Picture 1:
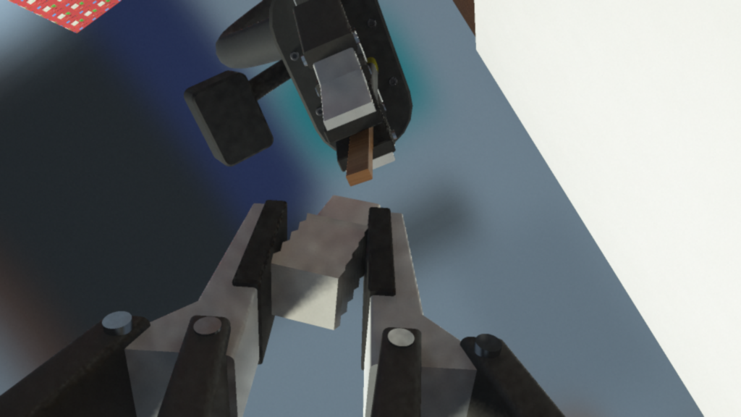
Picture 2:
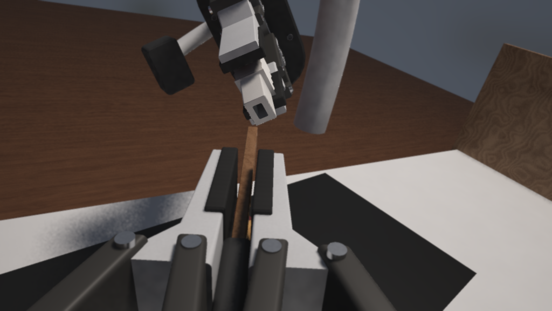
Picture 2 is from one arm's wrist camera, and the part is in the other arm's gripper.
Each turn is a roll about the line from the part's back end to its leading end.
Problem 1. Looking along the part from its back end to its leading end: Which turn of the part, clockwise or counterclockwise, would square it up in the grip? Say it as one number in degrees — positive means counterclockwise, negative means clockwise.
1.4
